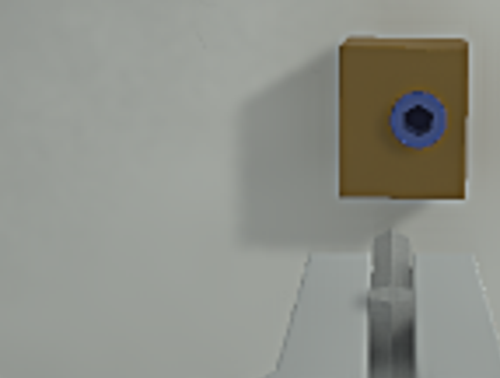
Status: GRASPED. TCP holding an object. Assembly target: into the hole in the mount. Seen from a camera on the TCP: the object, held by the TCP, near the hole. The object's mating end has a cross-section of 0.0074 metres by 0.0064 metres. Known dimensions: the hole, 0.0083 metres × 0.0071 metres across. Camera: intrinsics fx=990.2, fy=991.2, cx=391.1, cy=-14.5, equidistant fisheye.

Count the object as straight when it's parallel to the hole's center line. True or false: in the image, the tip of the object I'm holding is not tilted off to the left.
False

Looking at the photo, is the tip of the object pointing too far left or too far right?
It's pointing too far left.

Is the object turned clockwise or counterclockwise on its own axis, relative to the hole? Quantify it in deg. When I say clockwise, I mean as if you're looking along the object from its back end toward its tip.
Unclear from this view: probably between 20° clockwise and 9° counterclockwise. I'd look again from closer, or from another side.

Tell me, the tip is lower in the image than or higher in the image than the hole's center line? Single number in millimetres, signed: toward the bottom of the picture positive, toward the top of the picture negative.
10

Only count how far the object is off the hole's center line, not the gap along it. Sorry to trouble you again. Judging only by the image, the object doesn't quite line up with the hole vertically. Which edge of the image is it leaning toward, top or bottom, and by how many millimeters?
Bottom, 10 mm
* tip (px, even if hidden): [391, 247]
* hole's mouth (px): [418, 121]
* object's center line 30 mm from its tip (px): [391, 306]
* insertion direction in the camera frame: [0.05, -0.03, 1.00]
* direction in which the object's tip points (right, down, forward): [0.00, -0.03, 1.00]
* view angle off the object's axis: 17°
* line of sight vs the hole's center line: 10°

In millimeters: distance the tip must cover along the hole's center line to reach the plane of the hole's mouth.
Can't tell exactly when looking along the axis: roughly 58 to 84 mm. A side view would help.
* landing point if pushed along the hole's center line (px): [406, 161]
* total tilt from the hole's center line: 3°
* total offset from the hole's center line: 11 mm
